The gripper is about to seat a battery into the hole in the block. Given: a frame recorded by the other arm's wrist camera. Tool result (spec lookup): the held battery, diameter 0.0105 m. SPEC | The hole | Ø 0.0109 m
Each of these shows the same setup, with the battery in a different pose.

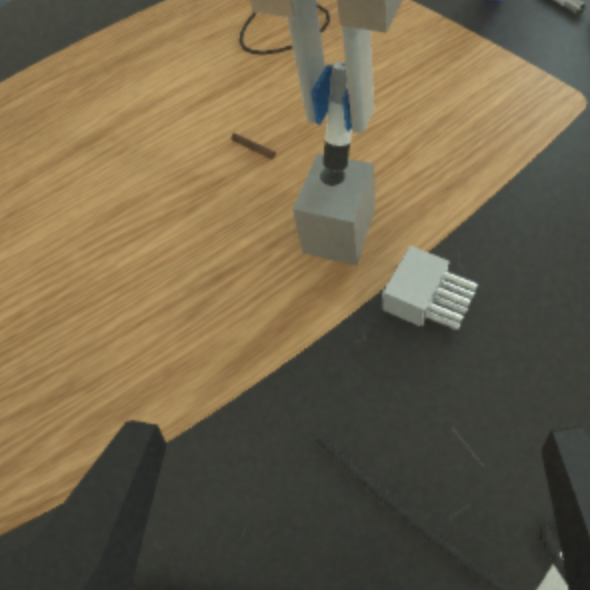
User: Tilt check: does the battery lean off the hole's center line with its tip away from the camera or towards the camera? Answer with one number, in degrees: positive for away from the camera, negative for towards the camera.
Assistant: -19

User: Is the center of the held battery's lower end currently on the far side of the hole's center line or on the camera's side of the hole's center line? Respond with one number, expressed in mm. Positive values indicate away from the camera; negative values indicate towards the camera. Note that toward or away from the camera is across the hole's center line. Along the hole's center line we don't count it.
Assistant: 1.2

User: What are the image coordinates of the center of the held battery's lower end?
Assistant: (335, 165)

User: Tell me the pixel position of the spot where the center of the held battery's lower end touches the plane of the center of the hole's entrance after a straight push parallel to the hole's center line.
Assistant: (335, 173)

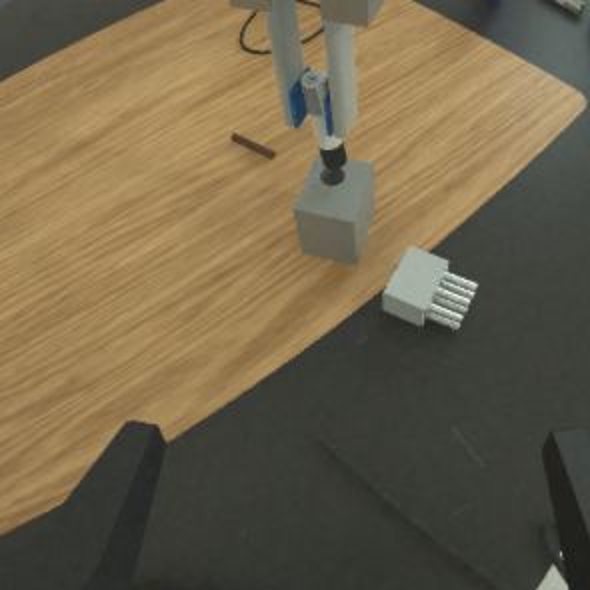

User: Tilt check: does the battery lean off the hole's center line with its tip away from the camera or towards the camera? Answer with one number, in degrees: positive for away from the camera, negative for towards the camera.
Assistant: -3

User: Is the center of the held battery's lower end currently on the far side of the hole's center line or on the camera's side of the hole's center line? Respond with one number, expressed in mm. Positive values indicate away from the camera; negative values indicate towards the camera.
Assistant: 2.4

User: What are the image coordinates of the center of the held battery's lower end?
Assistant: (335, 161)

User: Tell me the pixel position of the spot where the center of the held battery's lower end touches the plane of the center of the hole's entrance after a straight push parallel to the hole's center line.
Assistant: (336, 171)

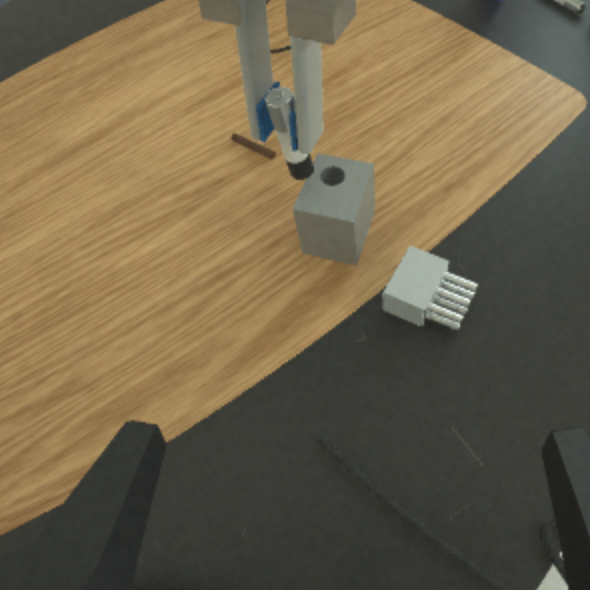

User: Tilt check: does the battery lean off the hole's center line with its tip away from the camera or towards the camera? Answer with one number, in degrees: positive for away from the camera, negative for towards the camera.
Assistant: 2

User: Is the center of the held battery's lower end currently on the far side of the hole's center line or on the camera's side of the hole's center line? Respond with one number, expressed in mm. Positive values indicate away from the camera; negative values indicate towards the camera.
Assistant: 2.6

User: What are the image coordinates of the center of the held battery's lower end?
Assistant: (302, 170)

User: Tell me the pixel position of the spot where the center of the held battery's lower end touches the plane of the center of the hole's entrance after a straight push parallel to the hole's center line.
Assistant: (302, 175)

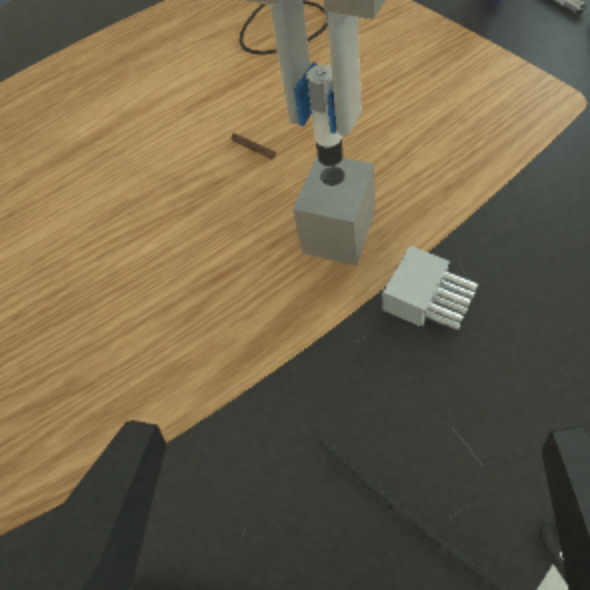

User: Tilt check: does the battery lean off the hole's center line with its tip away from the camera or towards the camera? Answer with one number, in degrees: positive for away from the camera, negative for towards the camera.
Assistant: 0

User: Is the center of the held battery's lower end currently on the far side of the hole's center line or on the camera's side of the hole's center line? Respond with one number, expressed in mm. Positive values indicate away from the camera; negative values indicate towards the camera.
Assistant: 0.0

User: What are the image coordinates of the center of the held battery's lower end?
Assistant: (330, 157)

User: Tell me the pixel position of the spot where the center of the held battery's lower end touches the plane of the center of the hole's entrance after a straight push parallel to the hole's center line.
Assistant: (332, 175)

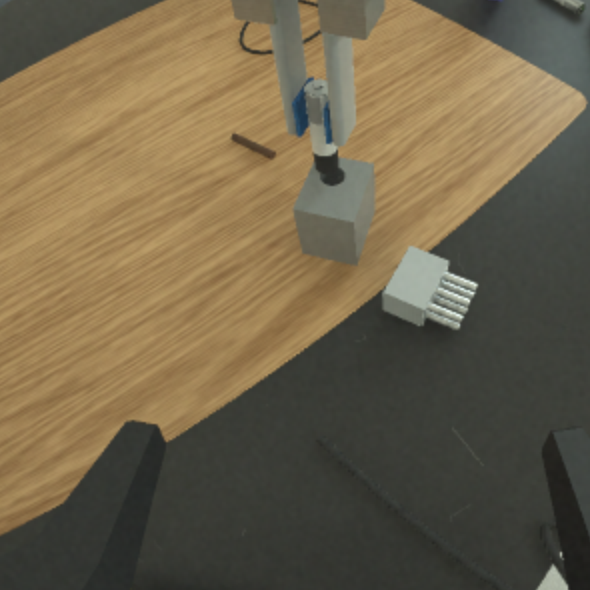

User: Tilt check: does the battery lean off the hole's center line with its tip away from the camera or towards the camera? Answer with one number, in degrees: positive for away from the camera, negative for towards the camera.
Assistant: 0

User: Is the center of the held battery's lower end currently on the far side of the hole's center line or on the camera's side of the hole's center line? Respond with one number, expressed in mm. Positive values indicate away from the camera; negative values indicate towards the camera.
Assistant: 4.7

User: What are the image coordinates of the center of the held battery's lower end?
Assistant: (327, 165)

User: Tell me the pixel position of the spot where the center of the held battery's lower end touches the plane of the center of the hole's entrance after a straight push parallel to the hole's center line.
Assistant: (327, 168)

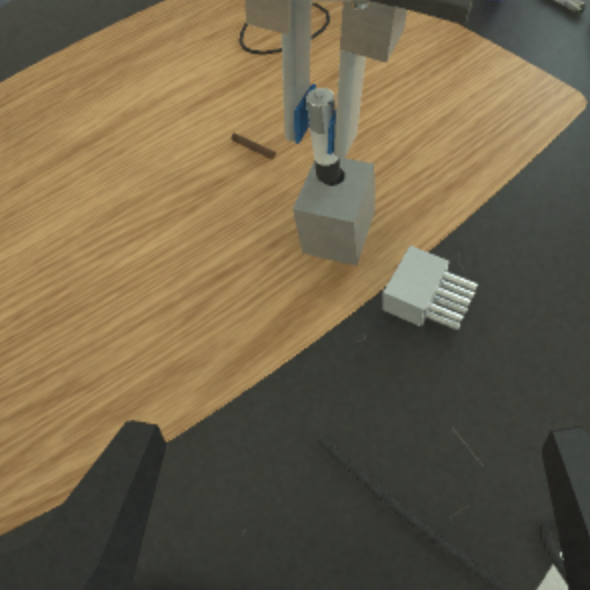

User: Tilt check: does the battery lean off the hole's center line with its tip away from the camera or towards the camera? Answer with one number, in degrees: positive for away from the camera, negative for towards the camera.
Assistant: 0

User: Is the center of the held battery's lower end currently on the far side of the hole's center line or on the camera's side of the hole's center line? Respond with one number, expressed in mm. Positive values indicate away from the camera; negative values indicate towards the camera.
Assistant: 1.0

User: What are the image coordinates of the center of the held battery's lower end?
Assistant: (328, 174)

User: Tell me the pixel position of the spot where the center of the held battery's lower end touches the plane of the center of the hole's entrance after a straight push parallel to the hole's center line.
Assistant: (328, 174)

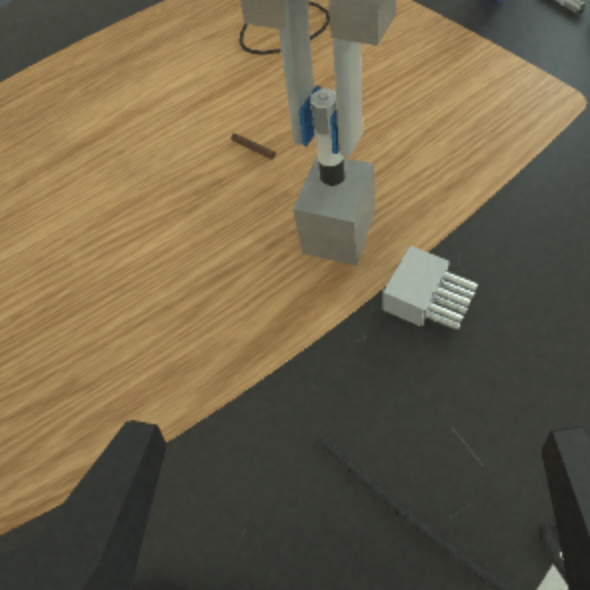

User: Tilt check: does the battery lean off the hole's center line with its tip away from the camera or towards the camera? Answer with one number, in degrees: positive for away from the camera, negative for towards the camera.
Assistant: 0

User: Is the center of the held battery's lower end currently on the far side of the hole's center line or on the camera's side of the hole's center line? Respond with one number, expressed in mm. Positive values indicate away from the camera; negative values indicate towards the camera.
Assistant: 0.0

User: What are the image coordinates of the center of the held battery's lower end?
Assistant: (332, 175)

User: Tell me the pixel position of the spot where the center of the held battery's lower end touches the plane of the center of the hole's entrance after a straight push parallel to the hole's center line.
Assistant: (332, 175)

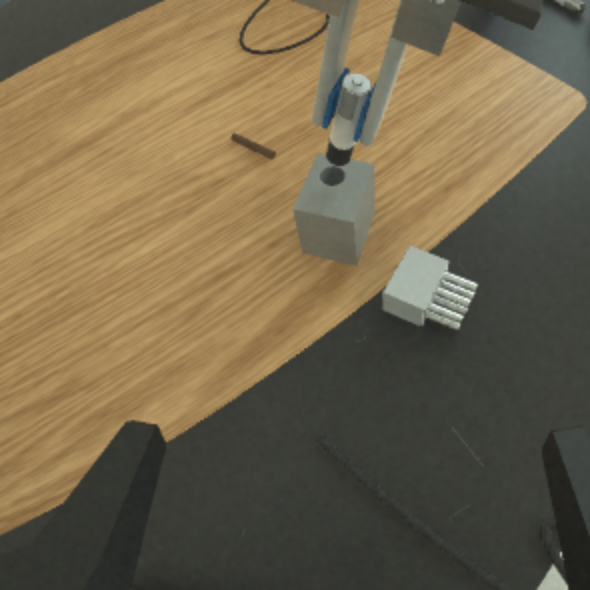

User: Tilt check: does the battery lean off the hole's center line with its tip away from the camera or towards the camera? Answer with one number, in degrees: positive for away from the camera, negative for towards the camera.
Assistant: 7

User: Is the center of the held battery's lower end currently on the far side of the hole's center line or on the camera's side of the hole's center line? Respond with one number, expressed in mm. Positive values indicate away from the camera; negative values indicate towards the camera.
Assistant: 2.2

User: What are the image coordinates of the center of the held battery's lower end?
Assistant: (338, 156)

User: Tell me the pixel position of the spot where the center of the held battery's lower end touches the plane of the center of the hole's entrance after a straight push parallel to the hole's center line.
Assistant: (339, 171)
